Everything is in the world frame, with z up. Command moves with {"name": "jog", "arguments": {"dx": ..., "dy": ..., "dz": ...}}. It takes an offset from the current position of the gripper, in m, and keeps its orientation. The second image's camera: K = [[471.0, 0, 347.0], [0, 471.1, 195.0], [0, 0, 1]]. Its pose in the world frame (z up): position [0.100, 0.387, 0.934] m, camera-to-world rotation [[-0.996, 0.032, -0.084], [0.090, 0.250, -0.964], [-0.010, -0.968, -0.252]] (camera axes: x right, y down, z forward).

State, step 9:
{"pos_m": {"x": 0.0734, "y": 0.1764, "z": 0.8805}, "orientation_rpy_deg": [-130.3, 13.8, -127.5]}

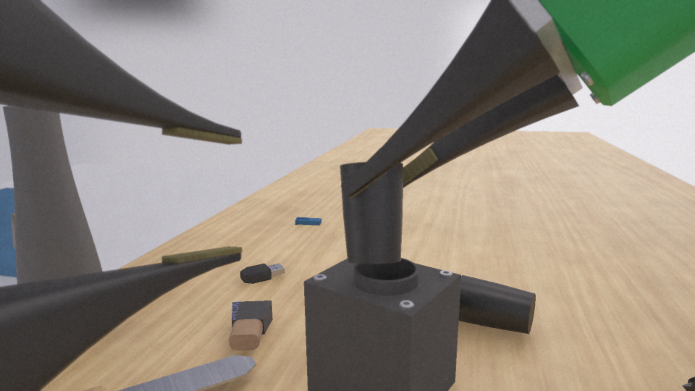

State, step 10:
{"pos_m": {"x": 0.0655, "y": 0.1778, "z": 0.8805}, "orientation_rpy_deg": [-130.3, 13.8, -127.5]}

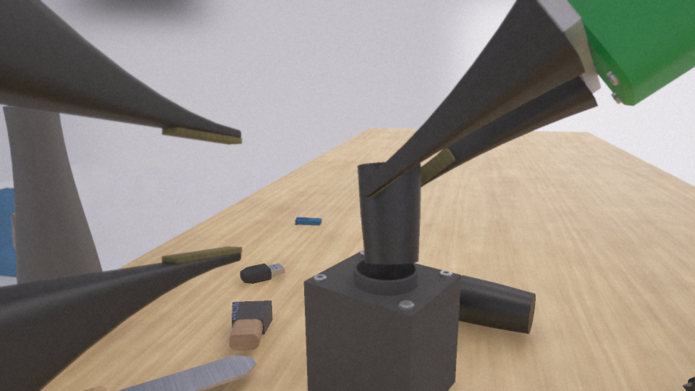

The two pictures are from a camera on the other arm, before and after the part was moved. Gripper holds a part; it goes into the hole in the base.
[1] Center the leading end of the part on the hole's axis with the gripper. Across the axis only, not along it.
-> {"name": "jog", "arguments": {"dx": 0.0017, "dy": -0.0053, "dz": 0.0000}}

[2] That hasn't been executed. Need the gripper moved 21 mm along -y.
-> {"name": "jog", "arguments": {"dx": 0.0000, "dy": -0.0210, "dz": 0.0000}}

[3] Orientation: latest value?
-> [-130.3, 13.8, -127.5]

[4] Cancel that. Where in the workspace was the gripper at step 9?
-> {"x": 0.0734, "y": 0.1764, "z": 0.8805}
